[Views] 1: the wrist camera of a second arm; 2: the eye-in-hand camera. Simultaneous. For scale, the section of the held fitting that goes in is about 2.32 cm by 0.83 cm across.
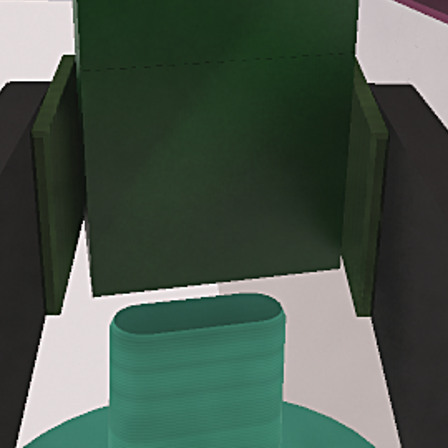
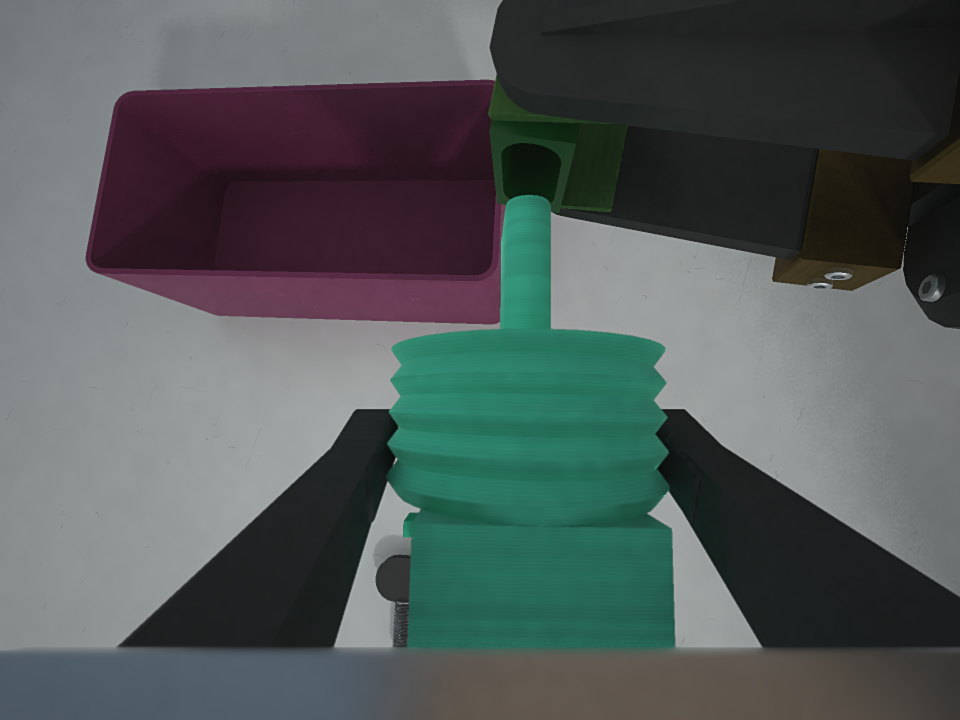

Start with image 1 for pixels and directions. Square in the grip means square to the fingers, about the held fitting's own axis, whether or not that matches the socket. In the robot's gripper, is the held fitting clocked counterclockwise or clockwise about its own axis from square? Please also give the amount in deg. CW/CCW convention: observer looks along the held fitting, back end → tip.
0 deg
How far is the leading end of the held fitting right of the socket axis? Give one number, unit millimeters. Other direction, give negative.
-1.0
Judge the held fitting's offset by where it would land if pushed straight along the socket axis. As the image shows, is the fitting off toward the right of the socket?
No
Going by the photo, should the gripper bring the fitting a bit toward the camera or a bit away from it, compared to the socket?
A bit away from the camera, 0.7 mm.
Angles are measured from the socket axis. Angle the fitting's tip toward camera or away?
toward
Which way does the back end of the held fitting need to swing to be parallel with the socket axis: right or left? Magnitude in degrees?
1 deg right
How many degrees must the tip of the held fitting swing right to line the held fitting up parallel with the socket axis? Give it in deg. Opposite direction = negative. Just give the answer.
-1
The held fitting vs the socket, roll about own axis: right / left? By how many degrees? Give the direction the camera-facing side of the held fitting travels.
4 deg right
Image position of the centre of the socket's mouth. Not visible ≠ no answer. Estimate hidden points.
(207, 247)
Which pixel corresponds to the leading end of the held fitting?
(199, 312)
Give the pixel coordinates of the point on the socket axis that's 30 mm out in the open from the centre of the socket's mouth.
(206, 433)
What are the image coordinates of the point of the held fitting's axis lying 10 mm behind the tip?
(197, 383)
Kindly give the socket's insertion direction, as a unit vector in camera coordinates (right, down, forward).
[0.00, -0.93, -0.36]
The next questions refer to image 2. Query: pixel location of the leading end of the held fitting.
(524, 221)
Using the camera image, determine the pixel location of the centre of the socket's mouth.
(529, 178)
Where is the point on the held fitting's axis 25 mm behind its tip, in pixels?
(523, 346)
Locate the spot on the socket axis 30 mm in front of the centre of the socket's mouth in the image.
(502, 324)
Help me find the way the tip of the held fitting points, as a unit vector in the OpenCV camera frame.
[0.02, -0.99, 0.11]
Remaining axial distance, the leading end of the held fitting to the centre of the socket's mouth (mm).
9.3 mm
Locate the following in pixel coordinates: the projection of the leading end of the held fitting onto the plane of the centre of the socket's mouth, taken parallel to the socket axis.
(532, 176)
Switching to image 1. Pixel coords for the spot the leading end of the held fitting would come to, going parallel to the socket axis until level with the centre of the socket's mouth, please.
(199, 250)
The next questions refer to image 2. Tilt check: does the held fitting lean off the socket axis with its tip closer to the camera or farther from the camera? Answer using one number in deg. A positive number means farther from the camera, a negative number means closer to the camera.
4
